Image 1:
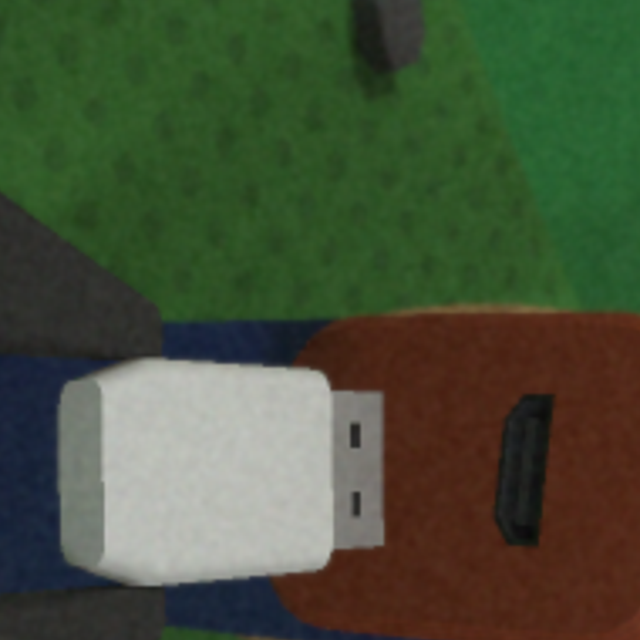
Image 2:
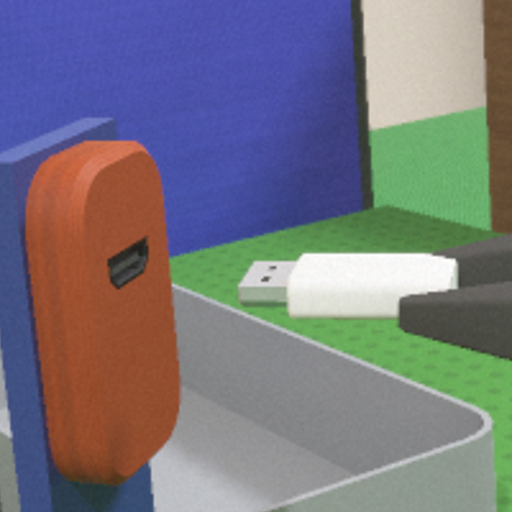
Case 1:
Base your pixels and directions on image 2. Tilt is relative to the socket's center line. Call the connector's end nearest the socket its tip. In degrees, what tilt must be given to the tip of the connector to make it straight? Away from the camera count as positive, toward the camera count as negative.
+9°

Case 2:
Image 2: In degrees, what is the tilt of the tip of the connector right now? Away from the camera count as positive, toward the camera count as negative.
-9°

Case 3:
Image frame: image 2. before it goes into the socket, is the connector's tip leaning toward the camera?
yes

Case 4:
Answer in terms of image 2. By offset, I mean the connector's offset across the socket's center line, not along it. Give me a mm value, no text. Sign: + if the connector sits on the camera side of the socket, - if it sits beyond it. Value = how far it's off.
-4.6

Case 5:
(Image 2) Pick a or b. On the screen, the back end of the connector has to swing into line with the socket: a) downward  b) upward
a

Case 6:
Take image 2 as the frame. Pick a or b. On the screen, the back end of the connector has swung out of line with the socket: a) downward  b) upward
b

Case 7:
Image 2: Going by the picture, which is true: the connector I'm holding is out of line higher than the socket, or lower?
lower
